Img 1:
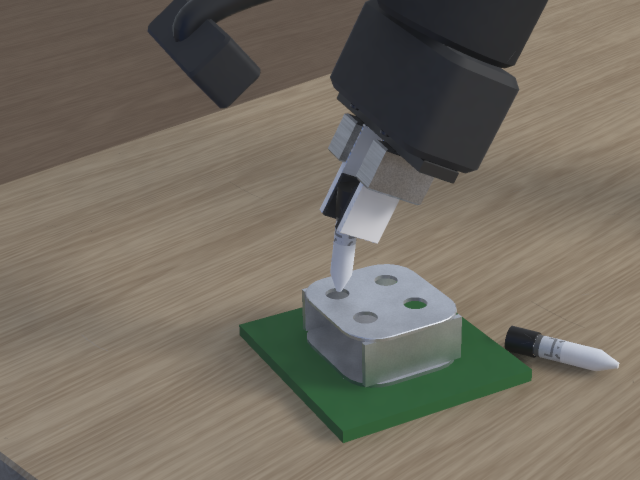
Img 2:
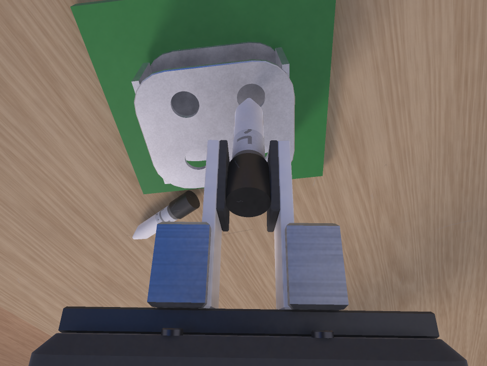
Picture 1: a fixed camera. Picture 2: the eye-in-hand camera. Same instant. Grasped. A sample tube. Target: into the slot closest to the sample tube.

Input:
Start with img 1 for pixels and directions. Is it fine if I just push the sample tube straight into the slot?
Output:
Not yet. Tilt the sample tube's rear end 7.1 degrees left, pivoting on its leading end. Shift the sample tube 1 mm left and 1 mm away from the camera. Then guide it straight in.
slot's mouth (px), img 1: (337, 293)
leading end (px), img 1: (338, 290)
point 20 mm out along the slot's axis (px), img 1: (336, 258)
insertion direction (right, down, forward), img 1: [0.02, 0.90, 0.43]
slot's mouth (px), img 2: (251, 97)
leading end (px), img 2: (249, 100)
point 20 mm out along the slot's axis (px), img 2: (254, 119)
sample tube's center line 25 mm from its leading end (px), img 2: (248, 136)
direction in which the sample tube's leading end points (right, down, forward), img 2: [0.02, -0.71, 0.71]
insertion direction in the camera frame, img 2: [-0.04, -0.62, 0.78]
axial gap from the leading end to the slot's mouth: 2 mm
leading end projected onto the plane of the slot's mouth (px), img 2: (248, 98)
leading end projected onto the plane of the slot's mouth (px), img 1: (339, 294)

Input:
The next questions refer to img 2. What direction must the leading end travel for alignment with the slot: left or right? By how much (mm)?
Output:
1 mm right
